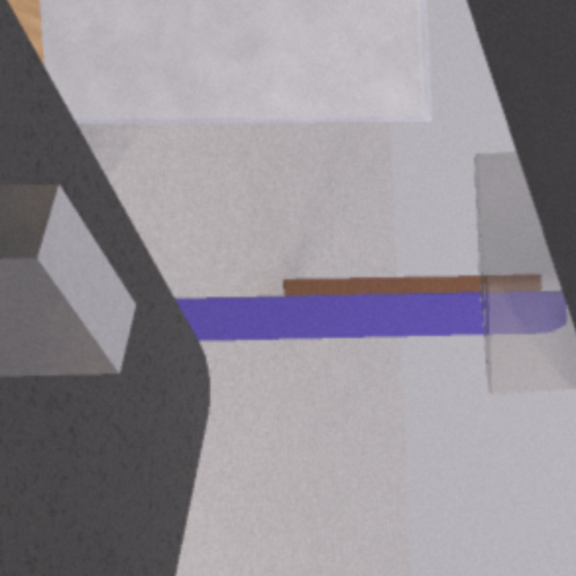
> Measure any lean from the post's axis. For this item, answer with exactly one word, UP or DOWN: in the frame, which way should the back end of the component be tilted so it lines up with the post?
DOWN
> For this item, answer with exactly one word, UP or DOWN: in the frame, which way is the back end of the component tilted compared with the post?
UP
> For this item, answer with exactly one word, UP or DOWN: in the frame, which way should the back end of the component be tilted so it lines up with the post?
DOWN
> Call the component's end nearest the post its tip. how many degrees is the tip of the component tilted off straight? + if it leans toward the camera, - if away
+9.2°
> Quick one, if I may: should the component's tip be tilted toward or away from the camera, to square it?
Away
